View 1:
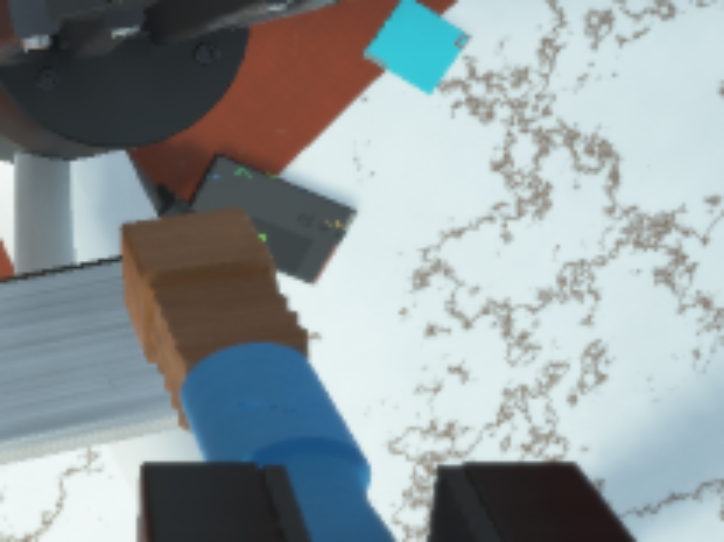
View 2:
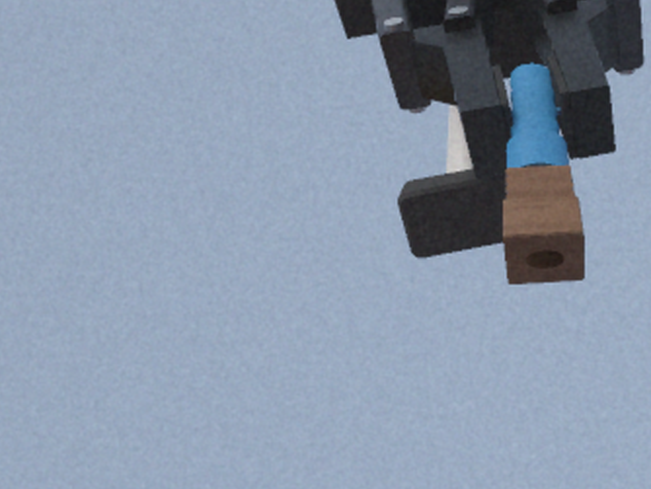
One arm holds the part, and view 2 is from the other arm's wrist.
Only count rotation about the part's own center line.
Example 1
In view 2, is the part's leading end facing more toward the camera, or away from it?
toward

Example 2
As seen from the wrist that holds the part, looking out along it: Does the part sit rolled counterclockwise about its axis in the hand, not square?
yes

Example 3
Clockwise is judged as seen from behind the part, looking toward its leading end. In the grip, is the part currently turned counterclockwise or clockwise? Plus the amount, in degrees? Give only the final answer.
counterclockwise, 6°

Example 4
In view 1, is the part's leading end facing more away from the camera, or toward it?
away
